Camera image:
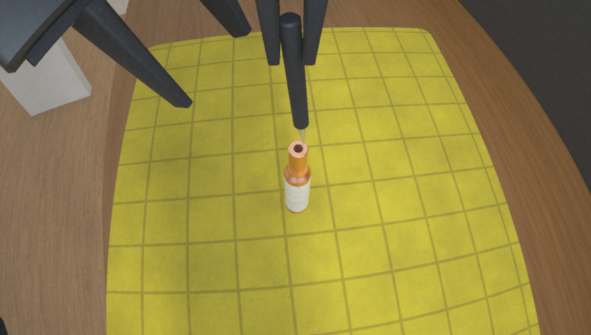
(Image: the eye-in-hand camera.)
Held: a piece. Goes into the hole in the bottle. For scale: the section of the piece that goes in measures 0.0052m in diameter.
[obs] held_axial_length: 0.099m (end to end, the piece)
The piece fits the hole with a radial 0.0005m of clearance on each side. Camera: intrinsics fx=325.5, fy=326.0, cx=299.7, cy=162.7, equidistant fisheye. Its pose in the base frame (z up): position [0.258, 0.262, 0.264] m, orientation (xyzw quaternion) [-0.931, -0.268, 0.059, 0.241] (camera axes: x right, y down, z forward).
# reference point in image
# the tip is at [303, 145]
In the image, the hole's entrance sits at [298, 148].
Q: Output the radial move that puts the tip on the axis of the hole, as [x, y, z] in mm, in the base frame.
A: [-3.0, -1.1, 0.0]
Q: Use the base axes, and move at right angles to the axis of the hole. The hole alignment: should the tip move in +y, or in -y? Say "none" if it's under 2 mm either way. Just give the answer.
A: none
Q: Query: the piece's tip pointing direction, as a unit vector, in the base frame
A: [0.02, 0.12, -0.99]
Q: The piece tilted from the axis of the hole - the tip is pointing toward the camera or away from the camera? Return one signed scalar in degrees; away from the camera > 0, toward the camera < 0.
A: 5
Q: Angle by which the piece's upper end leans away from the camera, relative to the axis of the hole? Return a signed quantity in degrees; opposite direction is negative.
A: -5
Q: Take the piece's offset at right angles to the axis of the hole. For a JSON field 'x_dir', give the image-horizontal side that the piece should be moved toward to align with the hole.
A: left
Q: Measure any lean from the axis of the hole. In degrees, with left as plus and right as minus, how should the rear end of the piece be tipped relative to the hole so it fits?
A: -4°
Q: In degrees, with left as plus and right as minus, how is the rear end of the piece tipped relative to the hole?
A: +4°
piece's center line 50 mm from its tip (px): [298, 97]
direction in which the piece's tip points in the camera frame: [0.06, 0.40, 0.91]
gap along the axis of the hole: 5 mm
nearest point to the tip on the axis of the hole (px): [298, 144]
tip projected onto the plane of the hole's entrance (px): [303, 149]
